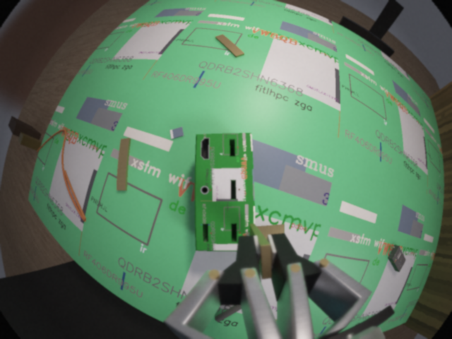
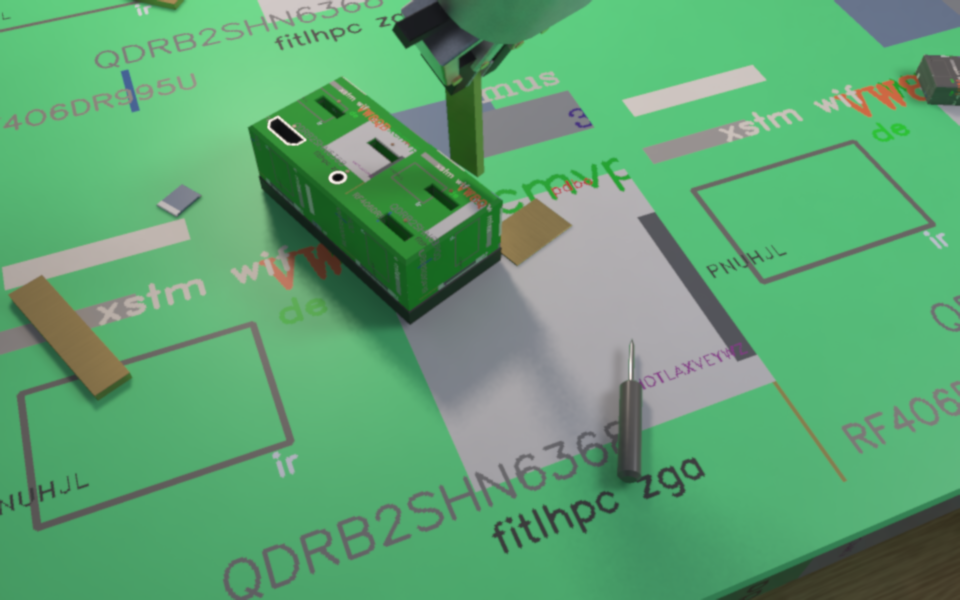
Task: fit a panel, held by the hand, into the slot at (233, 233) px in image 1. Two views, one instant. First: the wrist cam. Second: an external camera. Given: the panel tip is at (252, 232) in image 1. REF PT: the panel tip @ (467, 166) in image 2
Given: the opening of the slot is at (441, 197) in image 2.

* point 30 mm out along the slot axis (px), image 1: (234, 239)
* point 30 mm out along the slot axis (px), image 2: (440, 152)

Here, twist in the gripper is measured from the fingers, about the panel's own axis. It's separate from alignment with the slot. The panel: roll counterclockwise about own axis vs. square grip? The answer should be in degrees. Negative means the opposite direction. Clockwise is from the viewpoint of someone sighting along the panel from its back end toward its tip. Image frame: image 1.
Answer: 4
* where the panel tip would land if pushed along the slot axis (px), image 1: (251, 231)
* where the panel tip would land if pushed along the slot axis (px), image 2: (467, 178)

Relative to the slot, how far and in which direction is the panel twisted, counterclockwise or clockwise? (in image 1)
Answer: It's twisted 4° counterclockwise.

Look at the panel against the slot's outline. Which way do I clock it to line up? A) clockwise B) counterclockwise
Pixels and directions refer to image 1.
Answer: A

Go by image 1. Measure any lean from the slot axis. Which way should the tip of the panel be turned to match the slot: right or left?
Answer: Left

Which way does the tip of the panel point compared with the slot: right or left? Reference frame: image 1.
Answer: Right

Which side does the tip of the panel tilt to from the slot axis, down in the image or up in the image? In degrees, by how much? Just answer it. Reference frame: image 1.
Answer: 1° down

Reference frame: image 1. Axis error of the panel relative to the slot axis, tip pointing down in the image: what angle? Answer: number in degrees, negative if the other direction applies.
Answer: 1
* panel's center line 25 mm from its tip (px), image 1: (254, 238)
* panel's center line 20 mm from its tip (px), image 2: (465, 136)

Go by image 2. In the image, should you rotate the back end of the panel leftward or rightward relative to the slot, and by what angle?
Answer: Rightward, 3°
